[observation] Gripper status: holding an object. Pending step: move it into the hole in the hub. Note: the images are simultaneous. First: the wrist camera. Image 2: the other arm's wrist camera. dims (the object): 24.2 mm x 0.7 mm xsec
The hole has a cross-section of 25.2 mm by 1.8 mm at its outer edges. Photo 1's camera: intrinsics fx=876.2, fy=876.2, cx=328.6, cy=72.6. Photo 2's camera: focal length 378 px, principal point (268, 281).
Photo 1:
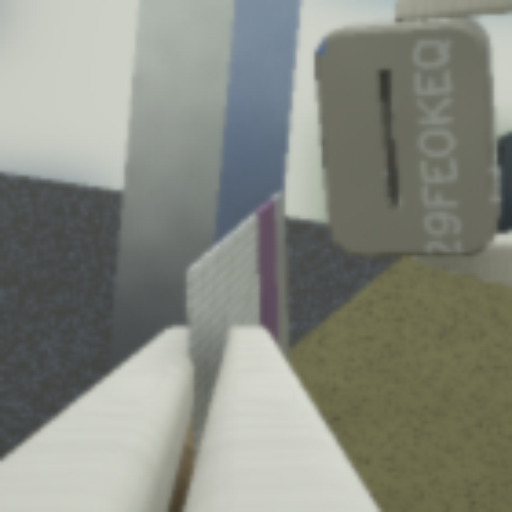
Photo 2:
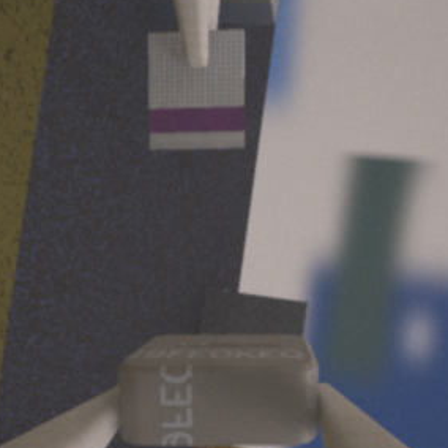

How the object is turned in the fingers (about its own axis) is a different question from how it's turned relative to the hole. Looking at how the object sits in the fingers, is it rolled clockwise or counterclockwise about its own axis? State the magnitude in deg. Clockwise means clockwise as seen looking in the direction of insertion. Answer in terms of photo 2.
counterclockwise, 1°
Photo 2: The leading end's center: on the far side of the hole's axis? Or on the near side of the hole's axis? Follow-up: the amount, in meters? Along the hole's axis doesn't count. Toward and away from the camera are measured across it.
far side, 0.0076 m
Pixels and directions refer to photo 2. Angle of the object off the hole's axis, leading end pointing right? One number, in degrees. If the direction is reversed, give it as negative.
0
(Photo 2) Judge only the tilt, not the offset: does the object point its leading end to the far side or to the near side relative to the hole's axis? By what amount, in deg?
near side, 2°
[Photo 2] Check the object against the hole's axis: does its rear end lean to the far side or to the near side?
far side
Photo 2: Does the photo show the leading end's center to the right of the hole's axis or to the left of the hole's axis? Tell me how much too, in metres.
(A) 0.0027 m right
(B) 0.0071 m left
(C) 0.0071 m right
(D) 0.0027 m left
B
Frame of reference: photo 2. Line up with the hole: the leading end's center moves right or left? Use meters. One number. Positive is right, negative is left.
0.0071
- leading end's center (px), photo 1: (284, 283)
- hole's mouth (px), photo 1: (389, 141)
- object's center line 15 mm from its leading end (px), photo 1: (243, 333)
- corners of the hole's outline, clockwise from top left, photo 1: (378, 71), (388, 70), (399, 209), (389, 210)
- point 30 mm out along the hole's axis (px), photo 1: (357, 183)
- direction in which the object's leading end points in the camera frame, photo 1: [0.26, -0.13, 0.96]
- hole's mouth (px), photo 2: (227, 344)
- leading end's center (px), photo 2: (197, 148)
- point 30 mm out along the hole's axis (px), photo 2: (226, 221)
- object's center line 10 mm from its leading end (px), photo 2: (196, 108)
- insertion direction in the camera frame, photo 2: [0.00, 1.00, 0.08]
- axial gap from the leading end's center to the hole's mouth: 0.0487 m
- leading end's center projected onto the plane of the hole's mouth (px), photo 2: (199, 338)
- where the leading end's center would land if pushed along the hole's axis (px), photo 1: (356, 186)
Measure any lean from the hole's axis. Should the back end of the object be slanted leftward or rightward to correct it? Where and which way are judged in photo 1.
It should be slanted rightward.
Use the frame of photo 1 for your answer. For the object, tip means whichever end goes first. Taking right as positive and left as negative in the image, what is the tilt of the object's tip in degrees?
2°
